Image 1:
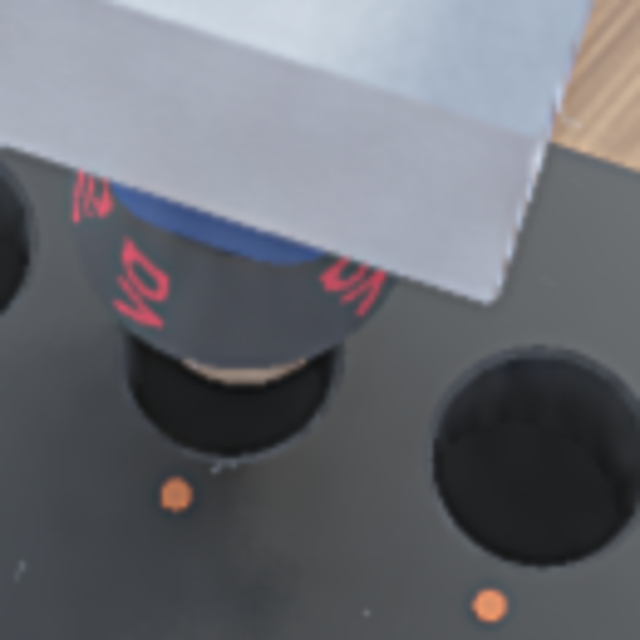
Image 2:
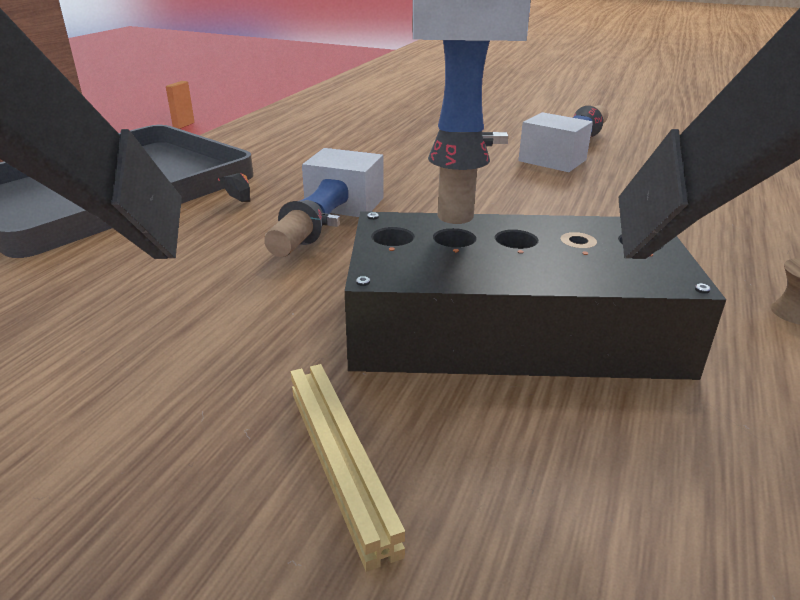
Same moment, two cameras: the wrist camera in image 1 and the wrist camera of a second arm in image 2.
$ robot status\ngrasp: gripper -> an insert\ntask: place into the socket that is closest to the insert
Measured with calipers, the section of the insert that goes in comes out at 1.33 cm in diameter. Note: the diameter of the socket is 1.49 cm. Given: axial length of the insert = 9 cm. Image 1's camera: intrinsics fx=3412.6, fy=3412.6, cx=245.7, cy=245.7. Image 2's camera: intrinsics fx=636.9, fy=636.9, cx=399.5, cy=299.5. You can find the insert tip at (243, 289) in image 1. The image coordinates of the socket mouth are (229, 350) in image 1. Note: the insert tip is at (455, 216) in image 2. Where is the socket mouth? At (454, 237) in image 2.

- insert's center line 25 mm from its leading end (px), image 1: (243, 184)
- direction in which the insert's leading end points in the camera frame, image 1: [0.00, 0.26, 0.96]
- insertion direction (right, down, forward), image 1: [0.00, 0.26, 0.96]
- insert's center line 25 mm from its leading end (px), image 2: (459, 150)
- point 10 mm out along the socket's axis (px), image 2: (456, 212)
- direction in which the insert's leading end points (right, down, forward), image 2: [-0.01, 0.85, 0.52]
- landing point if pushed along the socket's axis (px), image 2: (454, 234)
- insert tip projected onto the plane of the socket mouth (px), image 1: (243, 314)
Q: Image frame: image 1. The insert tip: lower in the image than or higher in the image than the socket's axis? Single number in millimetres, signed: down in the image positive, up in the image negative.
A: -2.6
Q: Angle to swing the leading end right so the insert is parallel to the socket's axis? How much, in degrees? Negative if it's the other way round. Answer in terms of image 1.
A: 0.0
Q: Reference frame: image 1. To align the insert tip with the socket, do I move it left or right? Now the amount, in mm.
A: 1.0 mm left
